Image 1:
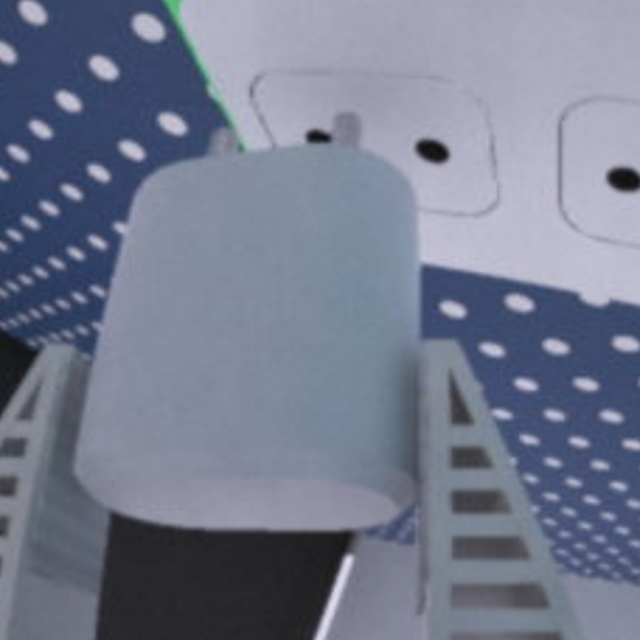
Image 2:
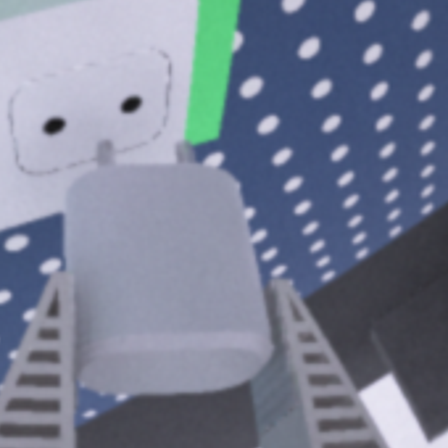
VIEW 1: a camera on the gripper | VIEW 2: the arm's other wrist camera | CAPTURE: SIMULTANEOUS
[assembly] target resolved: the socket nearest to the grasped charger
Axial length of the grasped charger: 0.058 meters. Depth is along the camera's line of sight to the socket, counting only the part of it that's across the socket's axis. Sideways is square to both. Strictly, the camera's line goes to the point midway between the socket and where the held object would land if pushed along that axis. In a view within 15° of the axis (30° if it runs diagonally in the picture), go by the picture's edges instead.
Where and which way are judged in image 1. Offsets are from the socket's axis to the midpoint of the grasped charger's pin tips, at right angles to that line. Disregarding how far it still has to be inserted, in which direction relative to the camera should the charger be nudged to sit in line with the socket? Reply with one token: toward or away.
away
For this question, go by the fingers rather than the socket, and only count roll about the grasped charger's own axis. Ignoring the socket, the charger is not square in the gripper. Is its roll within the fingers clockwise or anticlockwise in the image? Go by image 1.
Anticlockwise
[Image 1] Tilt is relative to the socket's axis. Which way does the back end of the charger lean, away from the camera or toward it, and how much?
Toward the camera, 10 degrees.
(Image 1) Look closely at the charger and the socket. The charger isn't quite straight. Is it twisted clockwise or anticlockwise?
clockwise
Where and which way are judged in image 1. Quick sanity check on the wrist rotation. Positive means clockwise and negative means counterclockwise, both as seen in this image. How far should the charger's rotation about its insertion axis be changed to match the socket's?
-4°
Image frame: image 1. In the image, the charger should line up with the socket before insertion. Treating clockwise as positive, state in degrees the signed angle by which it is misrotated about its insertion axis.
+4°
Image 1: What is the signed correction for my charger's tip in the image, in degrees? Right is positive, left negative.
15°
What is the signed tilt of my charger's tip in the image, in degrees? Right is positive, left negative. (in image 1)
-15°
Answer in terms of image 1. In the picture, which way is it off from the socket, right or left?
left
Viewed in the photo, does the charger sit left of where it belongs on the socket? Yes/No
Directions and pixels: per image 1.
Yes
